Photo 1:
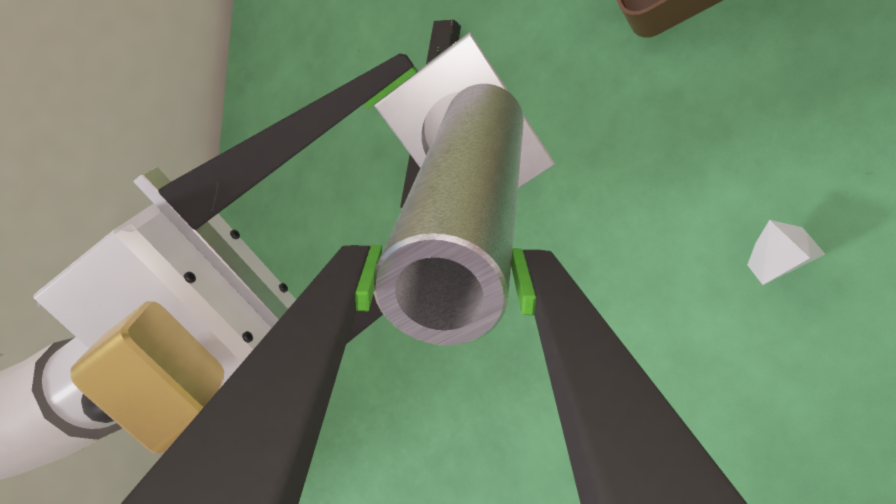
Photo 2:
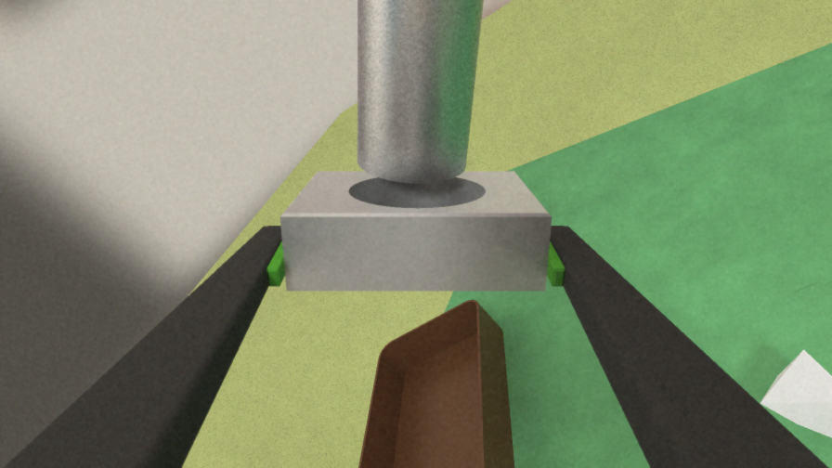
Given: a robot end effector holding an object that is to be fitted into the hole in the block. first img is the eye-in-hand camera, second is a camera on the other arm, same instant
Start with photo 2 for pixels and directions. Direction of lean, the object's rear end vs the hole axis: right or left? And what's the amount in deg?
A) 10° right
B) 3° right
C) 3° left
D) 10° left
B
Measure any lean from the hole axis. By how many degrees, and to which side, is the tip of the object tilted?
3° to the left
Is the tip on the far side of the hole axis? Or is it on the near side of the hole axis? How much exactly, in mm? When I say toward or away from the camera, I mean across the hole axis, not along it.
Far side, 9 mm
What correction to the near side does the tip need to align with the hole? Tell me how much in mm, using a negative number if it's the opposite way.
9
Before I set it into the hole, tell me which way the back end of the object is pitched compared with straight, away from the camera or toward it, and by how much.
Toward the camera by 10°
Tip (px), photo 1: [484, 122]
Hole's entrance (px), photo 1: [466, 136]
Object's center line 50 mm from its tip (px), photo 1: [468, 183]
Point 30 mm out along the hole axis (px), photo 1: [465, 157]
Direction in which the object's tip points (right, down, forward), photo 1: [0.14, -0.52, 0.84]
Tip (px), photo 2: [411, 161]
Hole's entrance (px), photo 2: [417, 189]
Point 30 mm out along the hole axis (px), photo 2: [417, 55]
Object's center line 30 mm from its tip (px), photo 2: [418, 34]
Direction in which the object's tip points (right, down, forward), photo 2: [-0.05, 0.87, 0.48]
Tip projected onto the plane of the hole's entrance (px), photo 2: [411, 180]
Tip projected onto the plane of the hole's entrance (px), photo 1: [484, 120]
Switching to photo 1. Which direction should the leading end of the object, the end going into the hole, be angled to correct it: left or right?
left
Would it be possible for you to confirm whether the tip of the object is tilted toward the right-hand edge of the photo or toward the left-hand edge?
It is tilted toward the right-hand edge.
